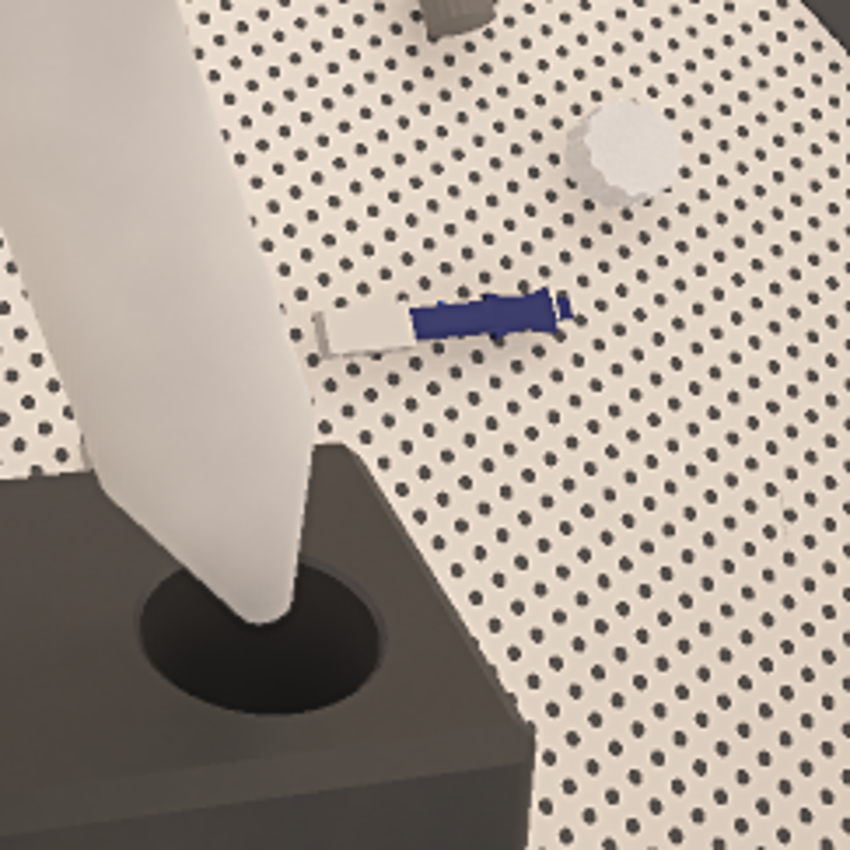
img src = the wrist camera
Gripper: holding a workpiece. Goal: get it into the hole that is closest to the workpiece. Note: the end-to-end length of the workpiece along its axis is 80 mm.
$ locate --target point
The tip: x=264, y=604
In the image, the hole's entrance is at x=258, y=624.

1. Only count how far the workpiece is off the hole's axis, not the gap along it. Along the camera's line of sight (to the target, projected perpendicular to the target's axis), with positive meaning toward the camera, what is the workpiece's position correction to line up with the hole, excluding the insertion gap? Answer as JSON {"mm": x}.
{"mm": -4.0}
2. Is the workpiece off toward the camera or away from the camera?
toward the camera
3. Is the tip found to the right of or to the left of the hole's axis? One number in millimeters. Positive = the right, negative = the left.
0.4
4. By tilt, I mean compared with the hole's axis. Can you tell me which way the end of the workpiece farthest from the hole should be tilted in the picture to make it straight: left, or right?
Right
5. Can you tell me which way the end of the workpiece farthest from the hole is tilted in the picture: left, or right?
Left
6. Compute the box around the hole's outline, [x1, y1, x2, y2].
[140, 549, 380, 709]
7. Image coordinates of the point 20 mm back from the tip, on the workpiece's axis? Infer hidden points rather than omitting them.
x=183, y=380
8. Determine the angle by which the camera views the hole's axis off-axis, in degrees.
51
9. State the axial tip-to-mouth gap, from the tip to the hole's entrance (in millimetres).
5.1
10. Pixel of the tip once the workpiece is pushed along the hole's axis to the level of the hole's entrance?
x=263, y=659
